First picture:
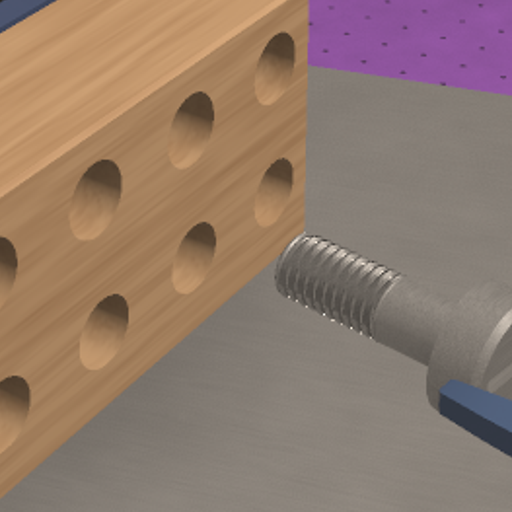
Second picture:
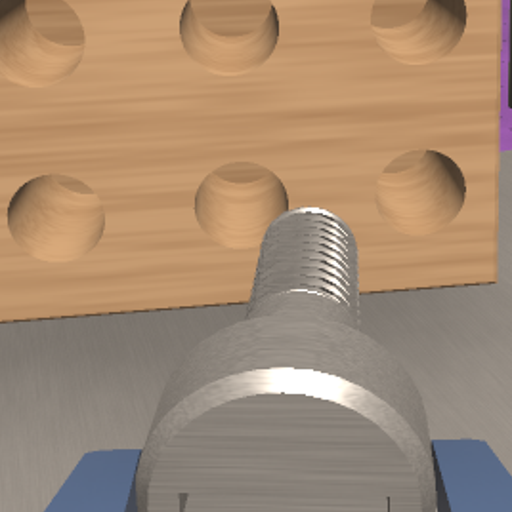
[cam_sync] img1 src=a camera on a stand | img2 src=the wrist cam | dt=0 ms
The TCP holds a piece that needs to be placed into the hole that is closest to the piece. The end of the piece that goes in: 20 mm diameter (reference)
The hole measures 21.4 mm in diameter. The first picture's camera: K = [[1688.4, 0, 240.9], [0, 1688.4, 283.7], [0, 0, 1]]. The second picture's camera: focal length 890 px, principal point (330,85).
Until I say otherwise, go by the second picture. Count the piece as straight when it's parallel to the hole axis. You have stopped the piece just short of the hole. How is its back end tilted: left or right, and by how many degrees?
Left, 7°

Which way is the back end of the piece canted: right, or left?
It's canted left.

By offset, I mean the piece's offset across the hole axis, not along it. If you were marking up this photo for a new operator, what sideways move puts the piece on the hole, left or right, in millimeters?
Left, 14 mm
